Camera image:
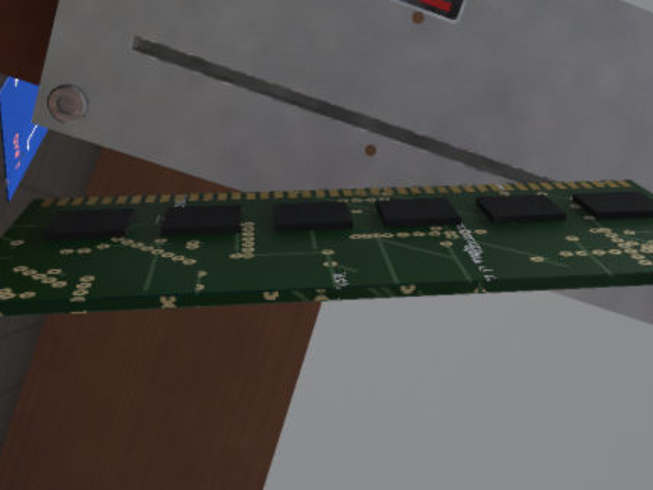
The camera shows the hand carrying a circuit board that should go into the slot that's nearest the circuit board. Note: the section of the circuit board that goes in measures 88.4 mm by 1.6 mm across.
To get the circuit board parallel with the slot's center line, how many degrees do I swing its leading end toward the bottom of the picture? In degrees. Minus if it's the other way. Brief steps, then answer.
Leading end at [344, 193]
30 mm back along its center line: [371, 264]
If it were straight, that would be at [349, 259]
The difference has a component of 6.0 px toward the bottom of the picture
At about 8.22 px/mm, that's 6.0 / 8.22 = 0.7 mm
Its tail end leans asin(0.7 / 30) = 1° that way, so its leading end points toward the top of the picture
Answer: 1
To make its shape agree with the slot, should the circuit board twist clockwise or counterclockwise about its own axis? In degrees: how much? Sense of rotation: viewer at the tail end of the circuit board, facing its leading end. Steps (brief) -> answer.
Across its leading end, its midline runs from [50, 203] to [616, 184]
Matched to the slot, that would run from [55, 104] to [592, 270]
So it's rolled about 19° counterclockwise
Answer: Clockwise, 19°
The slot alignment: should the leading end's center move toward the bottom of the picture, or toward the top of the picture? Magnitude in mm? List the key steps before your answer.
Leading end at [344, 193], slot at [378, 127]
Gap along the axis ≈ 28.0 mm
Pushed straight in, it lands at [341, 154]
Its miss has a component of 26.7 px toward the bottom of the picture
Scale that way ≈ 5.55 px/mm
Offset = 26.7 / 5.55 = 4.8 mm
Answer: Up, 4.8 mm
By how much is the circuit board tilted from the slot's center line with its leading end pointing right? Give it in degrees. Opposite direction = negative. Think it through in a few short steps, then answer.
Leading end at [344, 193]
30 mm back along its center line: [371, 264]
If it were straight, that would be at [349, 259]
The difference has a component of 21.1 px right
At about 8.69 px/mm, that's 21.1 / 8.69 = 2.4 mm
Its tail end leans asin(2.4 / 30) = 5° that way, so its leading end points left
Answer: -5
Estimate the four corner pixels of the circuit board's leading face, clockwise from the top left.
[49, 198], [616, 179], [615, 189], [51, 208]
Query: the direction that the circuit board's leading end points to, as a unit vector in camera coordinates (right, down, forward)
[-0.13, -0.34, 0.93]
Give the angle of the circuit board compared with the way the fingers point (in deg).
31°
